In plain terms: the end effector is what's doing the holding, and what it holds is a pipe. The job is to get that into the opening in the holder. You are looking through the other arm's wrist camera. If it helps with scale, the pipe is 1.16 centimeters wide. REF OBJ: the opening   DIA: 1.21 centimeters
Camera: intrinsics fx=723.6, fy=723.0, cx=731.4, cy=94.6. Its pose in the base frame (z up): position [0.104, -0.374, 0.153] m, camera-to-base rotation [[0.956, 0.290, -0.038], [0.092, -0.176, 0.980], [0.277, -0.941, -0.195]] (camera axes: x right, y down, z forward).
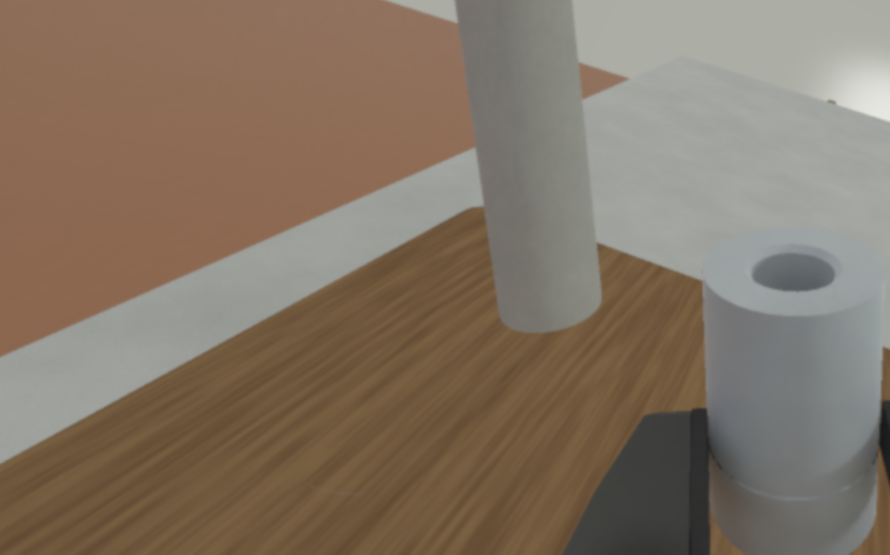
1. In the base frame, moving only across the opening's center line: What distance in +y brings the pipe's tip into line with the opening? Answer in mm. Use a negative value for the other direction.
21.9
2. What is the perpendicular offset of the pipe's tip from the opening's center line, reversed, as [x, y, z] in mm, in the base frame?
[26.0, 21.9, 9.7]
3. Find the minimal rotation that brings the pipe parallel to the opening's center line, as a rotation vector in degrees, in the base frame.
[-1, 1, 0]
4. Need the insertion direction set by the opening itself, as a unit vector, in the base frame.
[0.29, 0.08, -0.95]
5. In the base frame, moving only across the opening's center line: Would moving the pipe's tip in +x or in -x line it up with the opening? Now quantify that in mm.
+x, 26.0 mm
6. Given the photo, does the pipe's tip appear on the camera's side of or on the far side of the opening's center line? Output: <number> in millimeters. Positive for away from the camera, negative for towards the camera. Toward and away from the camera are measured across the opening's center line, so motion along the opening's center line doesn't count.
-16.8
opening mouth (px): (792, 266)
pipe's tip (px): (551, 303)
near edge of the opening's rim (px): (800, 287)
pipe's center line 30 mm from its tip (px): (520, 51)
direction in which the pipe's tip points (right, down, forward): [0.04, 0.96, 0.26]
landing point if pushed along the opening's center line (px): (555, 349)
